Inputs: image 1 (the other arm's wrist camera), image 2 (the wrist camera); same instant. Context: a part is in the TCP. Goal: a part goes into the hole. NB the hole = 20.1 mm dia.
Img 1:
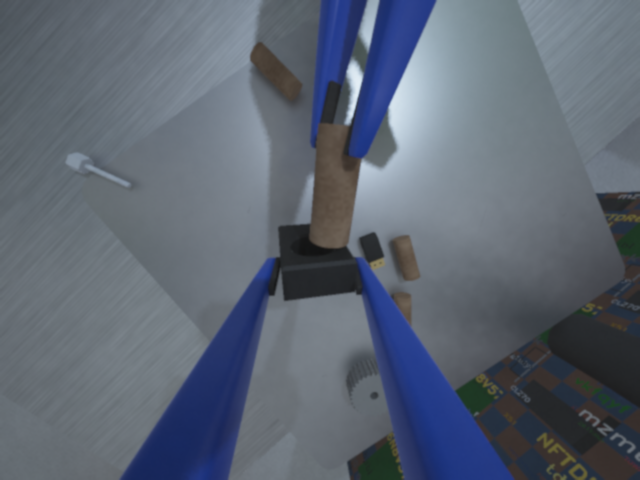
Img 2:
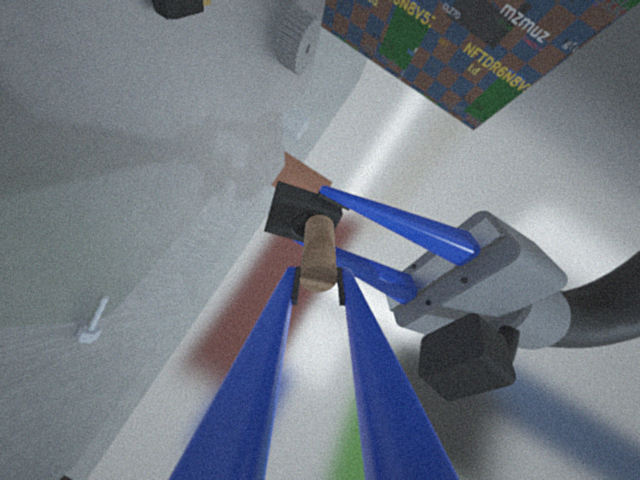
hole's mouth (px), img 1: [312, 243]
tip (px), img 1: [329, 239]
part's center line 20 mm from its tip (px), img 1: [334, 192]
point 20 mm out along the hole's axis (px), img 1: [312, 200]
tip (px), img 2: [319, 227]
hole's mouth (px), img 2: [307, 226]
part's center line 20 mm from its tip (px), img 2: [319, 248]
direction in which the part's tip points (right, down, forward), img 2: [0.00, -0.61, 0.80]
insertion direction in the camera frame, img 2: [0.01, -0.68, 0.73]
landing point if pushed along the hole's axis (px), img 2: [319, 222]
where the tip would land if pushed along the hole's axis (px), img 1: [328, 248]

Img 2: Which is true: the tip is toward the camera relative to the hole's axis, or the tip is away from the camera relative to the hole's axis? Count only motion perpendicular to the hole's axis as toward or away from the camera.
toward

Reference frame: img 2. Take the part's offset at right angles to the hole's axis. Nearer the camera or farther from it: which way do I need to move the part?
Farther from it.

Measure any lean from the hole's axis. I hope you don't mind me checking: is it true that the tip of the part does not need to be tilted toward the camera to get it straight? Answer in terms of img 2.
No

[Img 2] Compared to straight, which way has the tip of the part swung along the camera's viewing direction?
Away from the camera
